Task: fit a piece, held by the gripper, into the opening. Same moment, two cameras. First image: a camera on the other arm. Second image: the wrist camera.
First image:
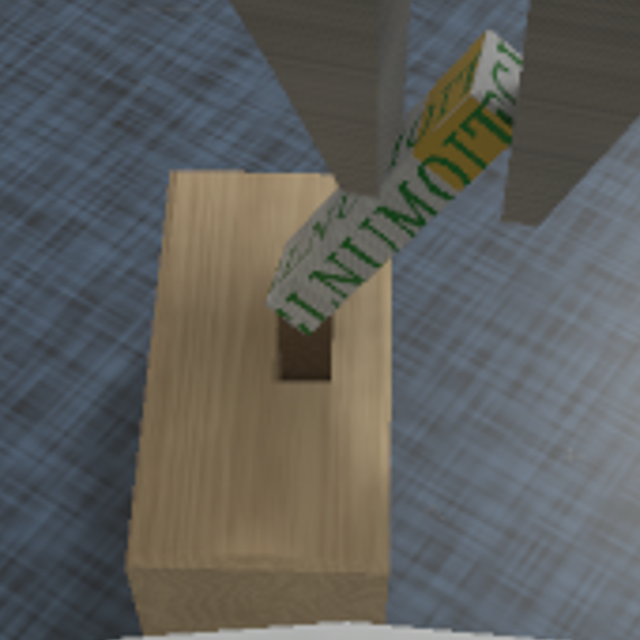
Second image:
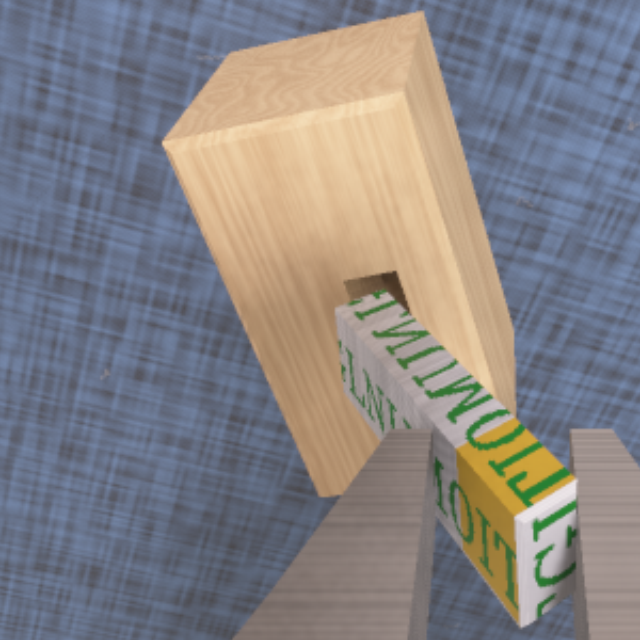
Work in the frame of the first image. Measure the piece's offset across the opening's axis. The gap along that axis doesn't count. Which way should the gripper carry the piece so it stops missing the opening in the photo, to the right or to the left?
It should carry it to the right.
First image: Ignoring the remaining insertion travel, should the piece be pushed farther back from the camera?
No.
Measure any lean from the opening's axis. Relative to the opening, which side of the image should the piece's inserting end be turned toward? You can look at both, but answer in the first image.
Right
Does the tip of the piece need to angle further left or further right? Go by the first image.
Further right
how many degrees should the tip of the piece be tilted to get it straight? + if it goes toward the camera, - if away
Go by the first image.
+1.7°
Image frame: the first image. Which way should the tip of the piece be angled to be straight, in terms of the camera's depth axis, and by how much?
Toward the camera, 1.7°
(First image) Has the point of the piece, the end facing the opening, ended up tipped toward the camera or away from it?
Away from it
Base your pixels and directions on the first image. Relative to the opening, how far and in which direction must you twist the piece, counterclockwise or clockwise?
Twist it 12.6° counterclockwise.
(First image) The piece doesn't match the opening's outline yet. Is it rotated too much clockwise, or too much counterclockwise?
It's rotated too much clockwise.
